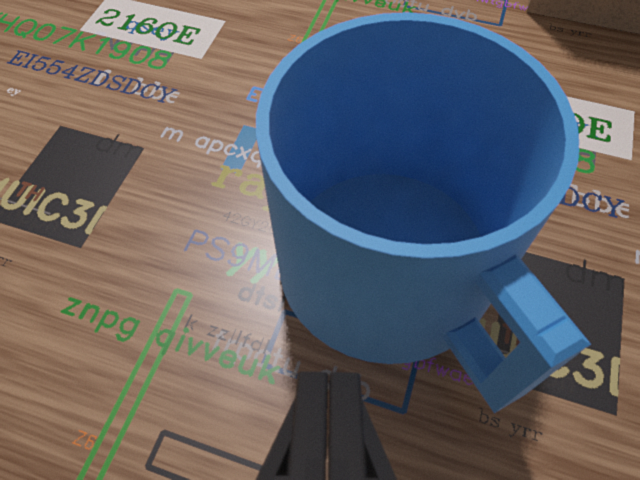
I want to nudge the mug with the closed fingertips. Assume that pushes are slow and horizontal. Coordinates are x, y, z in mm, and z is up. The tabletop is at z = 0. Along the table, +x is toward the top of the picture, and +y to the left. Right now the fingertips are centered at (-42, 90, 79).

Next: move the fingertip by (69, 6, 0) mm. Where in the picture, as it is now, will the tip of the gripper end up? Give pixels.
(304, 141)

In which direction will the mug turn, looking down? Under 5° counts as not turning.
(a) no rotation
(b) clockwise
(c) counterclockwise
b
